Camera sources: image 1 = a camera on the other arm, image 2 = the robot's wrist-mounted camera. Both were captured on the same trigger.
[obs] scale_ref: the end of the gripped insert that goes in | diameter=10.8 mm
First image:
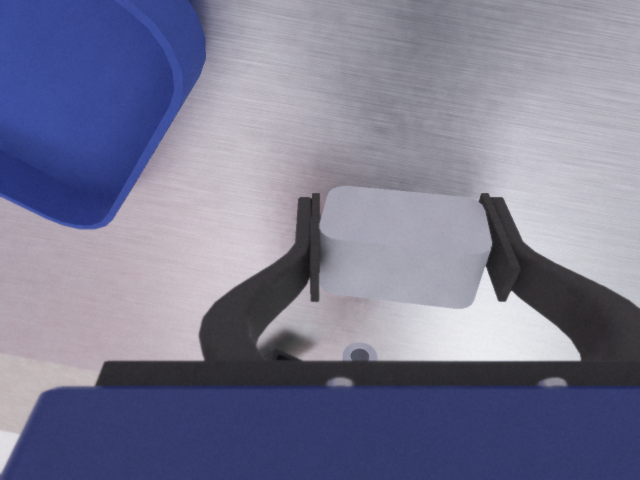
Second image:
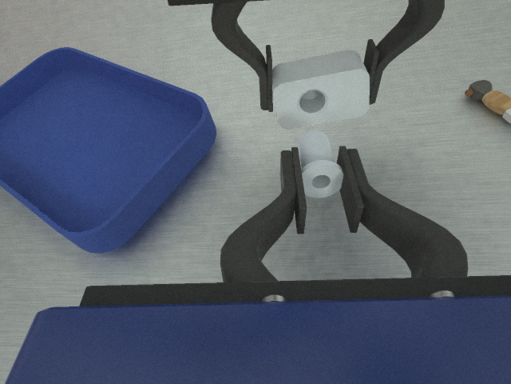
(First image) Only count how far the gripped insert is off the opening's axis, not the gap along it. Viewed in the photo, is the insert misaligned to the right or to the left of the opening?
Left

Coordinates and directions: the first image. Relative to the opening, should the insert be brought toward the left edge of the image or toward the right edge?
It should be brought toward the right edge.

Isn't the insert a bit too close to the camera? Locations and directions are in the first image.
Yes
